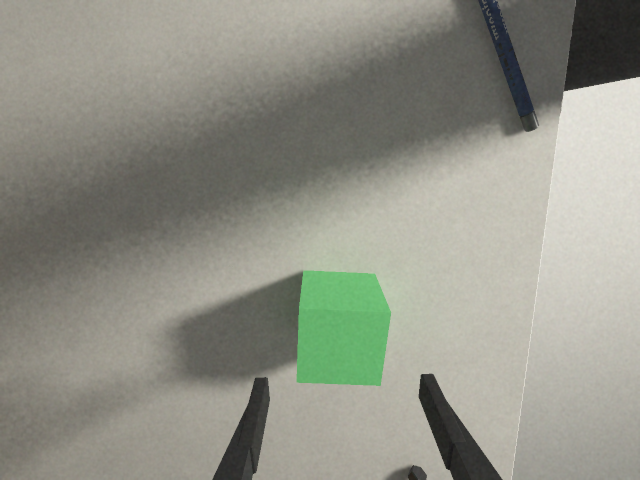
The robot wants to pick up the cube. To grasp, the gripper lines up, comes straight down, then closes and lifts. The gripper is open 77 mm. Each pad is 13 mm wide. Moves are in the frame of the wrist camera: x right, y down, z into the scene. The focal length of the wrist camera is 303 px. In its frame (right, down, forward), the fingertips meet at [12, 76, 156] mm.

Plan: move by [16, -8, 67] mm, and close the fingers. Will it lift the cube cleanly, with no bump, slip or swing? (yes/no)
no
